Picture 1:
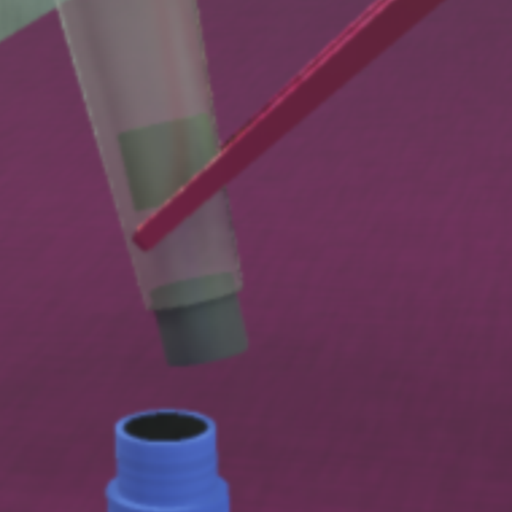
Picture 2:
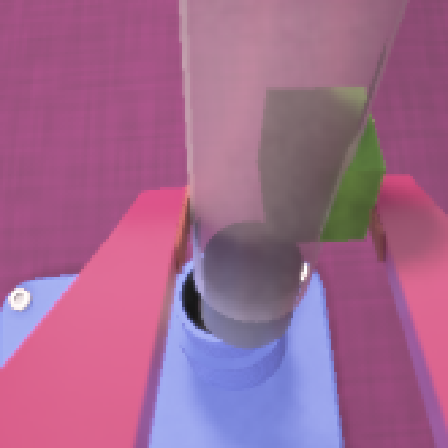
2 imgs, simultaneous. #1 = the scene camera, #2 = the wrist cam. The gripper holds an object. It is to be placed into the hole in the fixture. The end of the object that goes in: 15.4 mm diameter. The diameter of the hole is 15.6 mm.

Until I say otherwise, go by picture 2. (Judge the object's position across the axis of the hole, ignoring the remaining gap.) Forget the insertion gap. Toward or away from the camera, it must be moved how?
Away from the camera

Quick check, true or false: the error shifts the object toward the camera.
True

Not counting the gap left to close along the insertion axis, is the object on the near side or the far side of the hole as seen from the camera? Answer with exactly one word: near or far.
near

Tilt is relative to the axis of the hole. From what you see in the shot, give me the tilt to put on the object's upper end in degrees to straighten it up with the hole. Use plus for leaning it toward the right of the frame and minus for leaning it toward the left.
-10°

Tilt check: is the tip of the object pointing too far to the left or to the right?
left

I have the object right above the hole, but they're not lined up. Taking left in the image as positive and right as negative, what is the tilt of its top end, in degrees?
-10°

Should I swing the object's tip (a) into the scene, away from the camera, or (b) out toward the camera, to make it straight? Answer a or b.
a

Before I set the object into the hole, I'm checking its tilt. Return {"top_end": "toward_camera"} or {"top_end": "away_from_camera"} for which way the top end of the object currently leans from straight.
{"top_end": "away_from_camera"}

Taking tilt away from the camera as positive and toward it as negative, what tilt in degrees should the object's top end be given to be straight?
-12°

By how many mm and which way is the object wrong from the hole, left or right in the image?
3 mm right

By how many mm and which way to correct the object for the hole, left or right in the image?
3 mm left

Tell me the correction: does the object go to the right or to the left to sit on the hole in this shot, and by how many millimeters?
To the left, 3 millimeters
